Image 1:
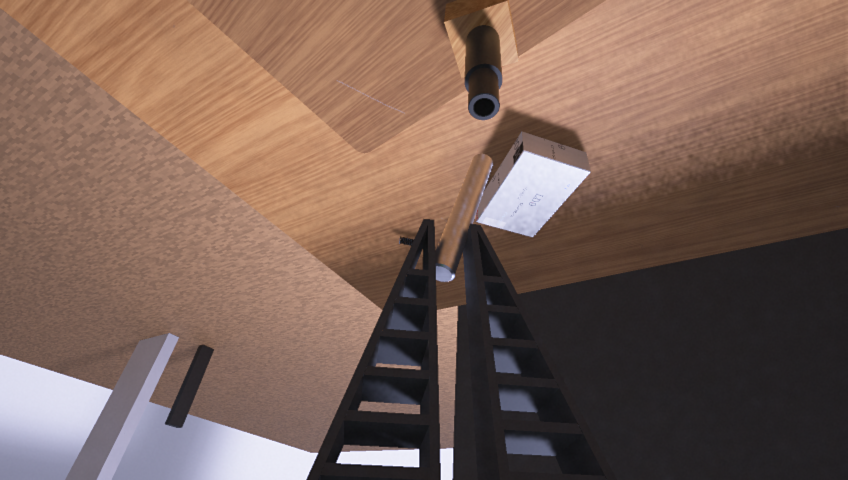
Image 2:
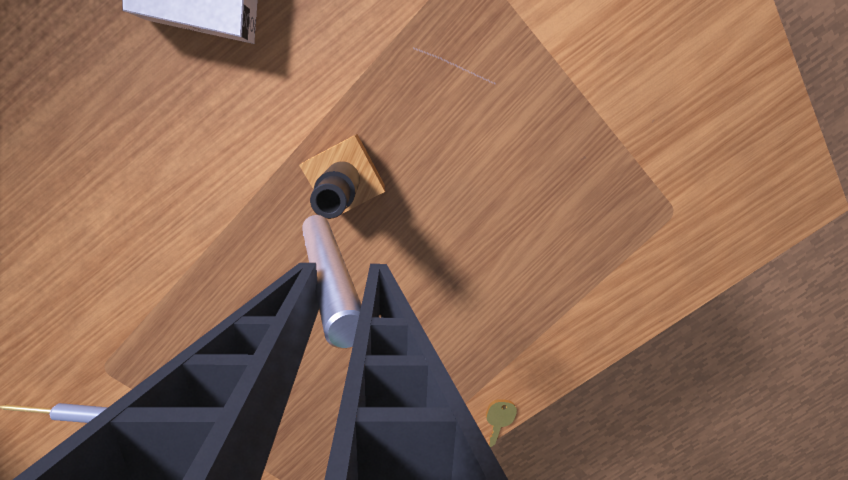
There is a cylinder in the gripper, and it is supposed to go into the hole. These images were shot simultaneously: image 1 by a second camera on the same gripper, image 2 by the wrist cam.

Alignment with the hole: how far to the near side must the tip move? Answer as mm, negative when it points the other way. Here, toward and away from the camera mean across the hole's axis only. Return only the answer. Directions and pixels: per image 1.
-1
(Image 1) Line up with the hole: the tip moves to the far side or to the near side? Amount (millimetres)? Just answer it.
1 mm to the far side
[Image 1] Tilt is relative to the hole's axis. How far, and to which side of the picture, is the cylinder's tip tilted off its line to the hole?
12° to the right
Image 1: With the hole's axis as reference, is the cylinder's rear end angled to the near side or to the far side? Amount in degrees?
7° to the near side
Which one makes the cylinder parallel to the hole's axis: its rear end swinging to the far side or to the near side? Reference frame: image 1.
Far side
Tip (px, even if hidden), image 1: (482, 161)
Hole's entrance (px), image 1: (483, 107)
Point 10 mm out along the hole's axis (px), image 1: (484, 120)
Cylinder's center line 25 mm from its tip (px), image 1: (468, 200)
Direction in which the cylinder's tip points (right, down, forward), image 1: [0.31, -0.69, 0.65]
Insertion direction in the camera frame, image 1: [0.08, -0.79, 0.61]
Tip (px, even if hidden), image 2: (316, 227)
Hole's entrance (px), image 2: (328, 201)
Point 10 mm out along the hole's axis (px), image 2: (324, 207)
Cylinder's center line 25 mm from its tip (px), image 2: (325, 257)
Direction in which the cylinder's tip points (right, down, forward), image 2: [-0.33, -0.35, 0.88]
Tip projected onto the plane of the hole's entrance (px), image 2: (330, 202)
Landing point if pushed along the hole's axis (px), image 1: (482, 106)
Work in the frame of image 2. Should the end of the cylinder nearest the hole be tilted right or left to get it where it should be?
right
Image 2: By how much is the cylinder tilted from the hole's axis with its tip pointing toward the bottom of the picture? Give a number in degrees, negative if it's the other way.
-4
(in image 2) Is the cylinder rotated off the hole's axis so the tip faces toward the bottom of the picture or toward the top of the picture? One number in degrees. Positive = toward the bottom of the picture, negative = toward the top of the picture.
-4
